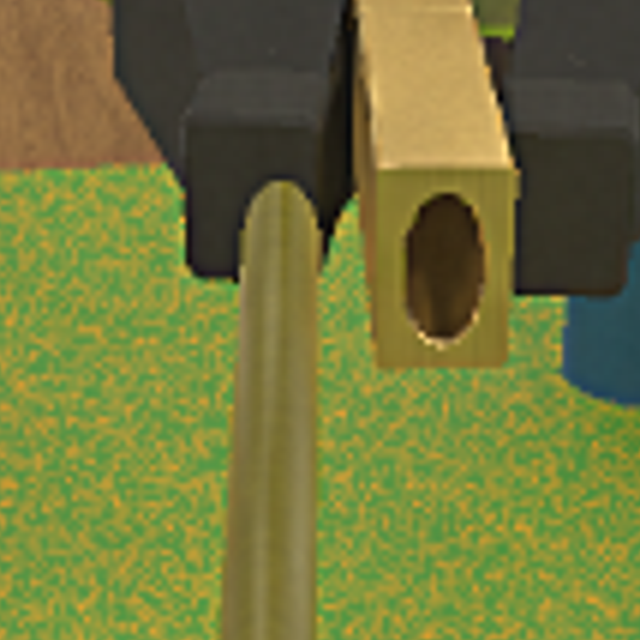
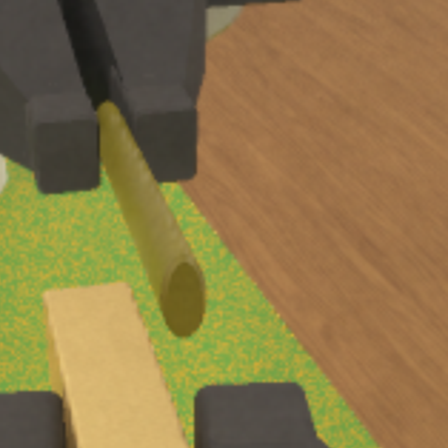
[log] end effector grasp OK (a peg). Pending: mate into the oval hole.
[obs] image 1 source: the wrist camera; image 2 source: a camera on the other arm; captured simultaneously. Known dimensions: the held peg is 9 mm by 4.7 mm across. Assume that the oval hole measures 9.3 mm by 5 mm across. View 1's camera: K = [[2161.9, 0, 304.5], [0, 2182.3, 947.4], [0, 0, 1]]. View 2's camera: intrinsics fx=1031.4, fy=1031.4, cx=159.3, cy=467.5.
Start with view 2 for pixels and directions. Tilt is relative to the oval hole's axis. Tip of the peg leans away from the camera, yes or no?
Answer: No
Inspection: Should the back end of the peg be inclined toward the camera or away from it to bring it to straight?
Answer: The back end should be inclined 6° toward the camera.
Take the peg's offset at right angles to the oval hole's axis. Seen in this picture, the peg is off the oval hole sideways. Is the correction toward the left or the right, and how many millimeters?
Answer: Toward the left, 10 mm
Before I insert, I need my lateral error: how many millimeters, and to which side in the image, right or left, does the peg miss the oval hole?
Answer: 10 mm, right
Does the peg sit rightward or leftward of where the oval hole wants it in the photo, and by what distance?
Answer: Rightward, 10 mm
